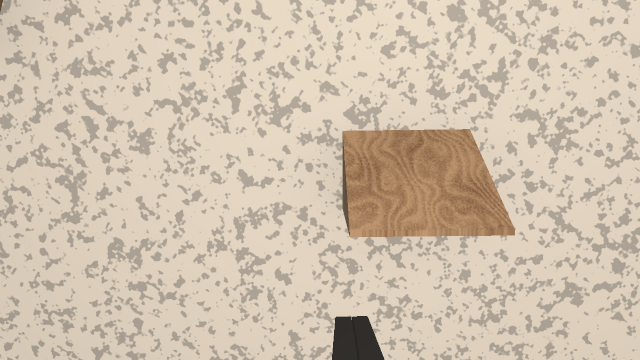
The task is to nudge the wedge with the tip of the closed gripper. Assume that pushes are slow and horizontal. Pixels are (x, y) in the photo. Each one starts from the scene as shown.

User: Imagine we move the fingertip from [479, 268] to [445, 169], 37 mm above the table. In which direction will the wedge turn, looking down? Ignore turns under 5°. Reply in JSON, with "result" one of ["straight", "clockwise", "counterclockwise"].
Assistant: {"result": "counterclockwise"}

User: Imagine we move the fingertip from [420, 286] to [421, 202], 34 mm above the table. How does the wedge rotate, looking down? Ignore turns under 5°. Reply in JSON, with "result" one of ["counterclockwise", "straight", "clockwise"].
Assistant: {"result": "straight"}

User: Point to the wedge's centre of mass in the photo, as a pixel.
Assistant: [412, 186]

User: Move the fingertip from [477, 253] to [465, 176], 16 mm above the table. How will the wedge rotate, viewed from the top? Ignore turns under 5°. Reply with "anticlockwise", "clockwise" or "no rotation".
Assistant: anticlockwise

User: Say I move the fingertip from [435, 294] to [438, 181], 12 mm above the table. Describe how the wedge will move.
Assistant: It slides, and turns counterclockwise by about 25° (seen from above).

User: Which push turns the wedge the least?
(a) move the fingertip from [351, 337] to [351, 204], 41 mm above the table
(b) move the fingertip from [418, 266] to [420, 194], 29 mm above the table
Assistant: (b)
